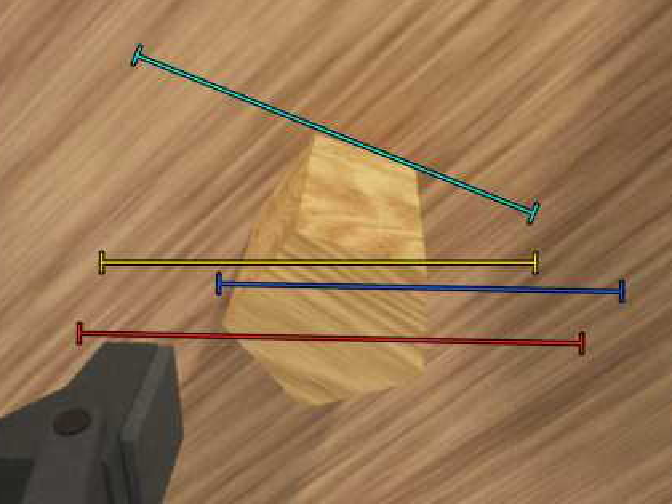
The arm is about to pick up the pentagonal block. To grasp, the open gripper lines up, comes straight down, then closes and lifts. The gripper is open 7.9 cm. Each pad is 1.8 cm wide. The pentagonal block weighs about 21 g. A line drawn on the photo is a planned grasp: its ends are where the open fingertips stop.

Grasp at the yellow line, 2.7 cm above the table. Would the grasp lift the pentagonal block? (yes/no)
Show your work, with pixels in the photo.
Open fingertips: (101, 262) and (535, 262)
Way in: clear.
The fingers overlap it by 1.6 cm from their tips.
Width at the pads: 3.2 cm
Once gripped, the pads press on it head-on.
Weight: about 21 g
Center of mass: (339, 260), 0.3 cm horizontally from the middle of where it's gripped
The pads can hold that.
Answer: yes
